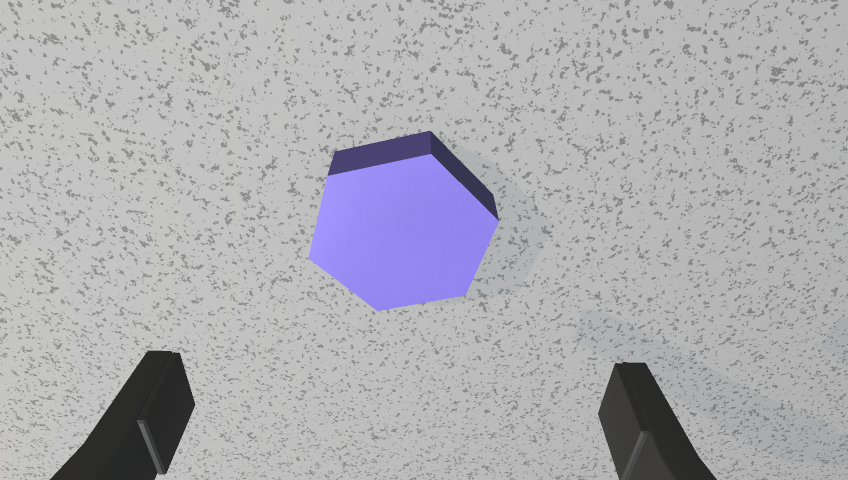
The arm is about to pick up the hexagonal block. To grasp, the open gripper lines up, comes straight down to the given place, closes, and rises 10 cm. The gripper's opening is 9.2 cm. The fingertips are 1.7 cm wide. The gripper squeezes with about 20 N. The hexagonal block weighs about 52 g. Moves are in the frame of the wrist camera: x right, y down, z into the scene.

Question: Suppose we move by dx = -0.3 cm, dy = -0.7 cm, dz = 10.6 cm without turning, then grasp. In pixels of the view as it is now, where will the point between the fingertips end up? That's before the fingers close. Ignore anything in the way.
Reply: (402, 300)

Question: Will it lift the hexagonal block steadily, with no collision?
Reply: No
